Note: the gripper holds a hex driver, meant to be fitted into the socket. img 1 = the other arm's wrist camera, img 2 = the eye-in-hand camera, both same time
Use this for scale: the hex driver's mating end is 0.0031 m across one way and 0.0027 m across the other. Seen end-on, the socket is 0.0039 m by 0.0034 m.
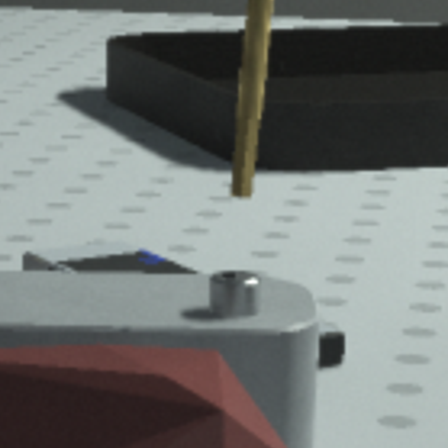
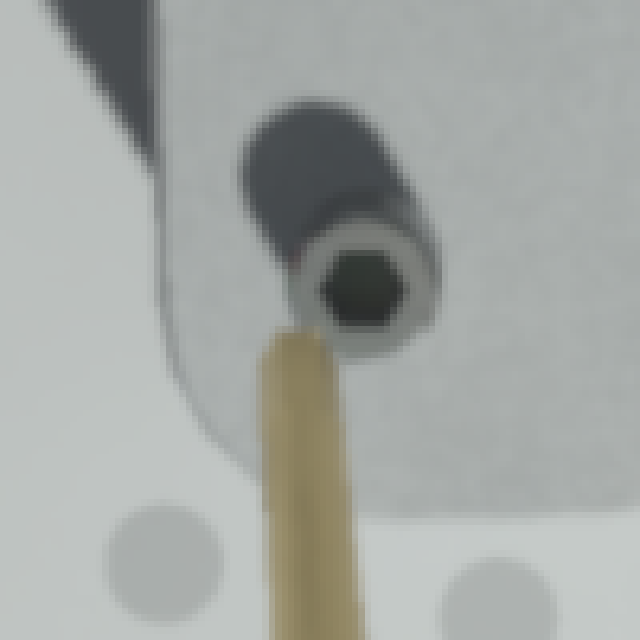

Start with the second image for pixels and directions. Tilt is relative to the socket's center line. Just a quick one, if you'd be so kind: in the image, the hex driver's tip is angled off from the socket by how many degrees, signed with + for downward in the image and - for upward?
-4°

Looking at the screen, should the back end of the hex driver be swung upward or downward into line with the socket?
upward

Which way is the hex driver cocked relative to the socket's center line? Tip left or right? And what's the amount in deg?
4° left

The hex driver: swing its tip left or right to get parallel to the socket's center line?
Right

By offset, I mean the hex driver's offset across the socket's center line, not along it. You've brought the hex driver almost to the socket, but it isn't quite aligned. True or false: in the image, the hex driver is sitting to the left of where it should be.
True
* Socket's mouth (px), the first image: (235, 275)
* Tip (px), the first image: (240, 196)
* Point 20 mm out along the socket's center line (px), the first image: (240, 122)
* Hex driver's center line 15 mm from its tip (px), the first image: (252, 77)
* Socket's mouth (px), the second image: (363, 290)
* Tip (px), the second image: (297, 361)
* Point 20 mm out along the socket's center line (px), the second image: (342, 414)
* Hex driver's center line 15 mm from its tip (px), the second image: (307, 491)
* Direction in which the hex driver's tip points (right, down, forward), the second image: [-0.08, -0.05, 1.00]
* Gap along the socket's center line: 10.9 mm
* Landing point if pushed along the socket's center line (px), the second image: (311, 297)
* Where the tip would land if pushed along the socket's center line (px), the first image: (237, 279)
